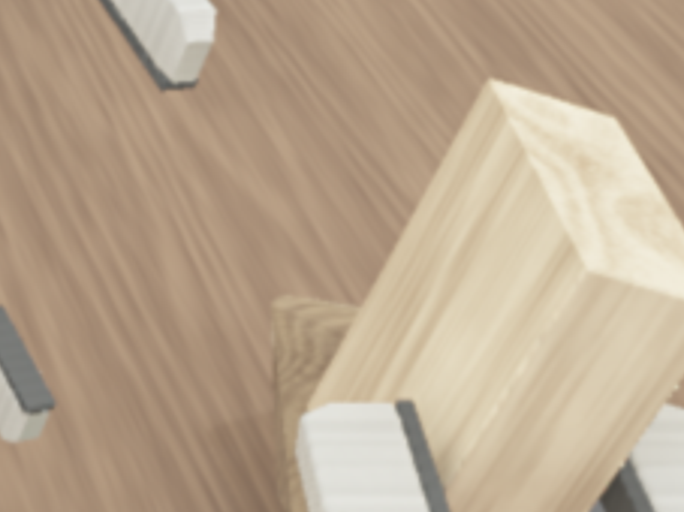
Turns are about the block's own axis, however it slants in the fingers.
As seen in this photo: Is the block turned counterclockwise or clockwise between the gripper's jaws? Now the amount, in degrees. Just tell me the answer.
18 degrees clockwise
